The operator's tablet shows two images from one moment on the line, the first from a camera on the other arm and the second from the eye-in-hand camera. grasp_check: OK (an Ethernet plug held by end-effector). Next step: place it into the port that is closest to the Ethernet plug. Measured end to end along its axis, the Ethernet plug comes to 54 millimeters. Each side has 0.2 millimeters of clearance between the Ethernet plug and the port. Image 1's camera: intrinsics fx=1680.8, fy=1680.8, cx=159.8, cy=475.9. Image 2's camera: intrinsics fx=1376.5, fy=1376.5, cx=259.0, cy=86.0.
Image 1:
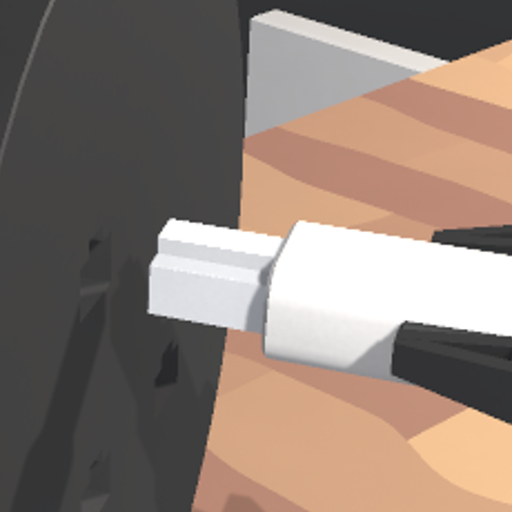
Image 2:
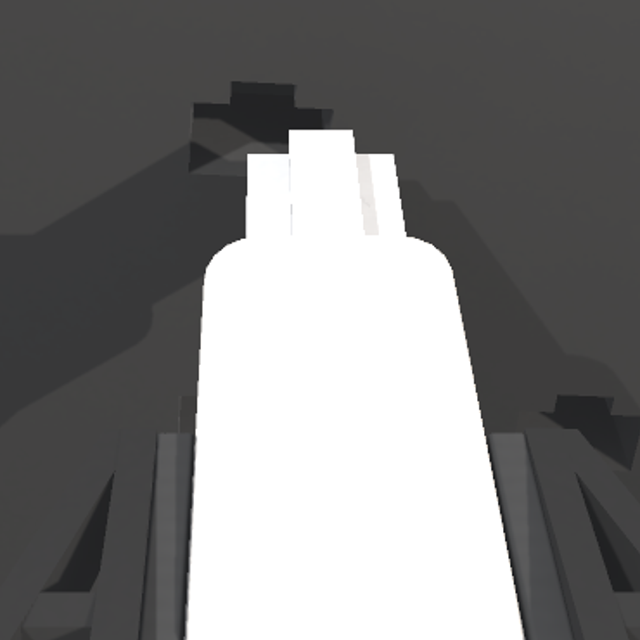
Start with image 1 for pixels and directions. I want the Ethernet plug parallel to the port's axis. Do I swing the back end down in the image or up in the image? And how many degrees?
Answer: 1.5 deg up
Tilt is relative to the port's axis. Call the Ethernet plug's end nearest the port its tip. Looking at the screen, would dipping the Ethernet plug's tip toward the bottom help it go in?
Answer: Yes
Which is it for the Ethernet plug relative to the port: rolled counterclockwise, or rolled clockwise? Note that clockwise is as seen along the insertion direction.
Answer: counterclockwise
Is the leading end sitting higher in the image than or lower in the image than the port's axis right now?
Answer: higher
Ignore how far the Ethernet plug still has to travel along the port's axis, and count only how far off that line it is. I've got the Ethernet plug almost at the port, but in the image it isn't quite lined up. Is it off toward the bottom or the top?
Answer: top
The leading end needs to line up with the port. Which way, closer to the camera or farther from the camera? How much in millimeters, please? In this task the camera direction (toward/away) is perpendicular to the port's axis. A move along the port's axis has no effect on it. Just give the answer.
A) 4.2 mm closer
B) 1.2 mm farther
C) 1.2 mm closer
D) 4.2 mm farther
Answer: A
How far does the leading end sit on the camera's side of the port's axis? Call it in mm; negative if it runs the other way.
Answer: -4.2
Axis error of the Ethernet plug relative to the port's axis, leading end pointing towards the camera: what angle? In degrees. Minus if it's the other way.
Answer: 0.9
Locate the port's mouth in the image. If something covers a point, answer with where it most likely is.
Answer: (96, 276)
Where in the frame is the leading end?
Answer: (161, 267)
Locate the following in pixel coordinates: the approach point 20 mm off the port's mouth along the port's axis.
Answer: (254, 300)
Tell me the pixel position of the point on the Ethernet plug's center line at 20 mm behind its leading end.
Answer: (319, 295)
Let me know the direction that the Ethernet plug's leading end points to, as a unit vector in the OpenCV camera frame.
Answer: [-0.96, -0.20, 0.21]
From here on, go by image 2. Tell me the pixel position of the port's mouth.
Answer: (260, 141)
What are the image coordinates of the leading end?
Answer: (319, 186)
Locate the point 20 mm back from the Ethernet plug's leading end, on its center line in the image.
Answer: (330, 351)
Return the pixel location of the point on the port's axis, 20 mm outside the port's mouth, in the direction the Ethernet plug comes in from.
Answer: (260, 282)
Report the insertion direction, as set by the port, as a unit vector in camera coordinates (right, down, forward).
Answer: [0.00, -0.47, 0.88]
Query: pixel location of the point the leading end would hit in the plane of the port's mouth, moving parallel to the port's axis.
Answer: (316, 143)
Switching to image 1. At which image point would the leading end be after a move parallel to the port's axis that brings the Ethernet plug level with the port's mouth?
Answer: (108, 259)
